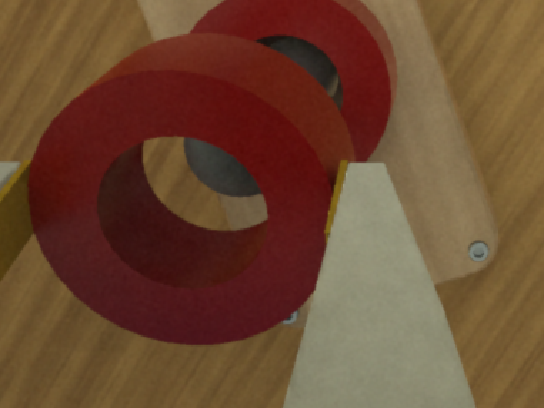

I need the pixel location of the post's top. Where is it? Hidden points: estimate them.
(238, 145)
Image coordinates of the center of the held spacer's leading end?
(218, 163)
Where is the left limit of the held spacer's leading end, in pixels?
(82, 162)
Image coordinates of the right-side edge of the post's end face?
(293, 144)
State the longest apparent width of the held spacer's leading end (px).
279
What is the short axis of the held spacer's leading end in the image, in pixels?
242
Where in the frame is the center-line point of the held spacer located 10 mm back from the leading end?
(198, 191)
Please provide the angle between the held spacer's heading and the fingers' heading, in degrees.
8
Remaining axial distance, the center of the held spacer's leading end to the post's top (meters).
0.0042 m
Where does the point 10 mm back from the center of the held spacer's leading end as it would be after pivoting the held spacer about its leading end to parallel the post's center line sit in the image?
(201, 183)
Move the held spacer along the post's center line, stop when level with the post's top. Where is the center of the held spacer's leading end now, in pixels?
(225, 155)
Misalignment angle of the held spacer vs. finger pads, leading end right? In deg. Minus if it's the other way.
3
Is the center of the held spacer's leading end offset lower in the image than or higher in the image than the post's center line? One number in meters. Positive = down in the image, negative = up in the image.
0.0017
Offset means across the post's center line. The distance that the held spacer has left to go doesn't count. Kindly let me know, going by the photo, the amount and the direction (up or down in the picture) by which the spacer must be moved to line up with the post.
Up, 1.7 mm
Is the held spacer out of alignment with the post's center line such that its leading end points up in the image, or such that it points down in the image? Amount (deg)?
8° up
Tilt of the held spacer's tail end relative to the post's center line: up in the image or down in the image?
down
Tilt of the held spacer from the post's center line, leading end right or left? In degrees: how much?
3° right
